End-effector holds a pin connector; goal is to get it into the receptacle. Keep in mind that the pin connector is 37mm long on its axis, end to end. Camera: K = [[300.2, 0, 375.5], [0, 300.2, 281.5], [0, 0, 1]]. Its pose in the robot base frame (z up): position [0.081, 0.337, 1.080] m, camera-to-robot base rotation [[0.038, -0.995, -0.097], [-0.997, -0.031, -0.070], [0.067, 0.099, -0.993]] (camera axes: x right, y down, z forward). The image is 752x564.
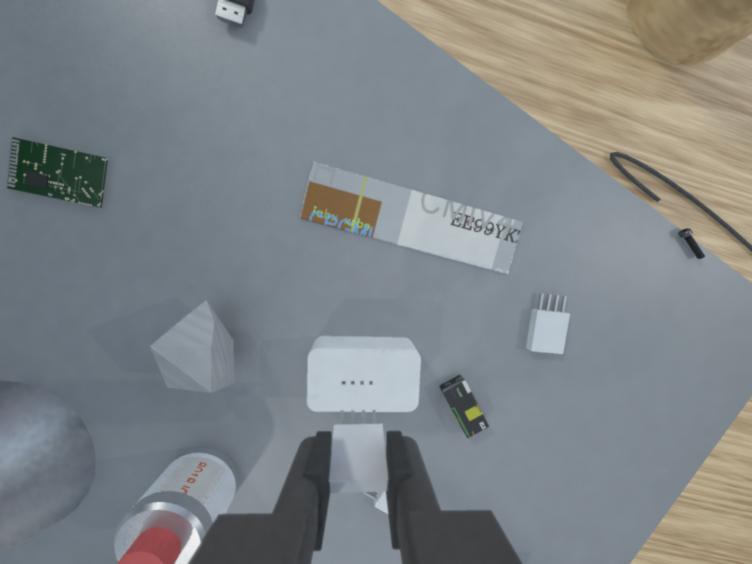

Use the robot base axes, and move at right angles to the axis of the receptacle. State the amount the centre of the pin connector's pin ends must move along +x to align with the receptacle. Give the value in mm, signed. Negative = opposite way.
4

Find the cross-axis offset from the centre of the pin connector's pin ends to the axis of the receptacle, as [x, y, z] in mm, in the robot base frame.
[4.0, 0.3, 0.0]

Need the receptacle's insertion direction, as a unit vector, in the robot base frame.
[0.00, 0.00, -1.00]

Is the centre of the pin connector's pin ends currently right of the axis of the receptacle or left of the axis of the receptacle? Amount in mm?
0 mm

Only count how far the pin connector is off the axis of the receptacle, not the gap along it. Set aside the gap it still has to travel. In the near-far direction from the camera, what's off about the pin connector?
It's too far from the camera.

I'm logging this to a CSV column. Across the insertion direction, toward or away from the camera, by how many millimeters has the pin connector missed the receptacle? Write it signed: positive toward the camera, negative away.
-4

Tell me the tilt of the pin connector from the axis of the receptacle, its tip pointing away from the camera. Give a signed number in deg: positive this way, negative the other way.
-14

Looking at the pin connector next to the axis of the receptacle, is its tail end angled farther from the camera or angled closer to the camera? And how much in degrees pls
farther, 14°

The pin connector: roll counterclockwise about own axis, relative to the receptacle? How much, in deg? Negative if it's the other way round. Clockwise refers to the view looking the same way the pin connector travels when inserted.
1
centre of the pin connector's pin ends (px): [358, 411]
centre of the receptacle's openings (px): [357, 383]
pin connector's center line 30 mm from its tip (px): [358, 469]
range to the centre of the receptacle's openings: 17.5 cm
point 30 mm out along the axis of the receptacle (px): [357, 411]
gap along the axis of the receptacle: 22 mm
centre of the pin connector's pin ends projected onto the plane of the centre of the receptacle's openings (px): [357, 390]
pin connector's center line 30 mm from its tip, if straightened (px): [358, 452]
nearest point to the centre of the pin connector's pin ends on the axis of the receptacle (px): [357, 403]
